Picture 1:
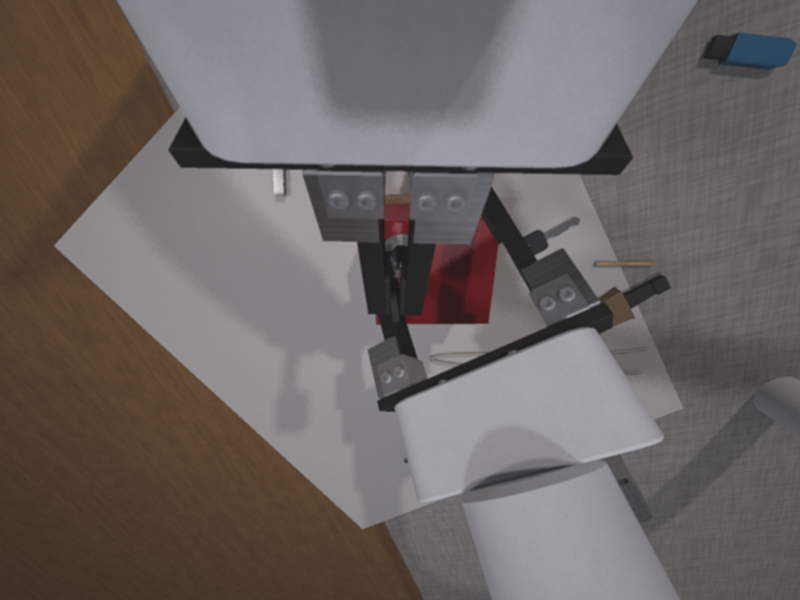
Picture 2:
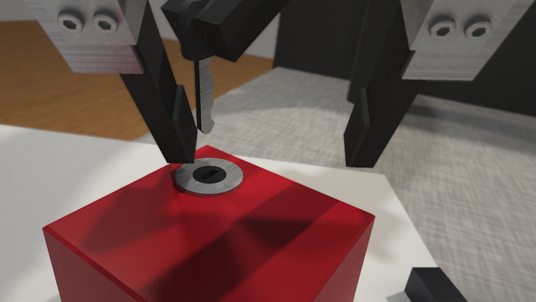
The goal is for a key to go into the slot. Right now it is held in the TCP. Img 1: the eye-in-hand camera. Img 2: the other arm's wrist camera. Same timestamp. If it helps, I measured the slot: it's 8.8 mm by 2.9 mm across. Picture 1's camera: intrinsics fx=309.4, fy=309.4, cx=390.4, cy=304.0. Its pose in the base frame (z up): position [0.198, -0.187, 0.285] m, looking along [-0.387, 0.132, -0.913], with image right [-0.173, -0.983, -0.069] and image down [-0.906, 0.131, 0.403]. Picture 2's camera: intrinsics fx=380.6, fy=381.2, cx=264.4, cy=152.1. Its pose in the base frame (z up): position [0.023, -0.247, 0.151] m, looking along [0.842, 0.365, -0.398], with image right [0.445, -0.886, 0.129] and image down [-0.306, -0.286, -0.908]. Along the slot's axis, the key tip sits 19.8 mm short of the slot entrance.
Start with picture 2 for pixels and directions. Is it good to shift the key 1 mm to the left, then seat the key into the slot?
Not yet. That move goes the wrong way. Roll the key 3° clockwise, as seen from its back end. Move the key 1 mm to the right. Then slide it straight in.
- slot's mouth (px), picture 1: x=401, y=254
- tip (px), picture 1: x=398, y=267
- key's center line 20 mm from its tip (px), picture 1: x=397, y=281
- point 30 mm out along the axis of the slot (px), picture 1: x=399, y=272
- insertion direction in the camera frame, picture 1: [0.06, -0.49, 0.87]
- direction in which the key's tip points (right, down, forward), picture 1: [0.06, -0.53, 0.85]
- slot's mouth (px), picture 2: x=209, y=174
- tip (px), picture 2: x=206, y=132
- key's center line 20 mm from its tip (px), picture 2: x=204, y=84
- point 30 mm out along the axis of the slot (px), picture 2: x=209, y=108
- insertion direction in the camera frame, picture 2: [-0.07, 0.88, 0.48]
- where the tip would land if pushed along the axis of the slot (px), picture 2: x=206, y=174
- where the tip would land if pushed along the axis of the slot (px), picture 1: x=399, y=256
